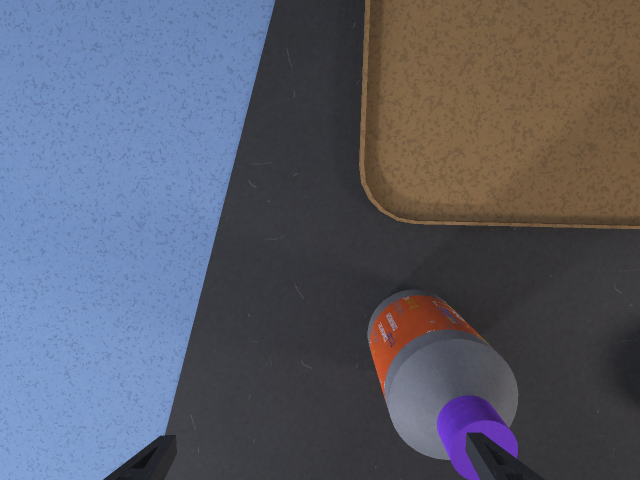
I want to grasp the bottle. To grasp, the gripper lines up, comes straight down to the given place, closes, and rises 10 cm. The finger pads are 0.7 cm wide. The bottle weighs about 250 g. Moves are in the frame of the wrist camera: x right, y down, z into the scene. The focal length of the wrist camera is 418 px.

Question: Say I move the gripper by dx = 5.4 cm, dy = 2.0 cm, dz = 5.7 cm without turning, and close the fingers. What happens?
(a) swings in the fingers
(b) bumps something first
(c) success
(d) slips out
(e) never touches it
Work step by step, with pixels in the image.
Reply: Open fingertips: (336, 427) and (540, 425)
Their height above the table: 11.2 cm
Way in: clear.
The fingers overlap it by 2.1 cm from their tips.
Width at the pads: 2.9 cm
Once gripped, the pads press on it head-on.
Weight: about 250 g
Center of mass: (432, 366), 0.2 cm horizontally from the middle of where it's gripped
The pads can hold that.
Answer: c
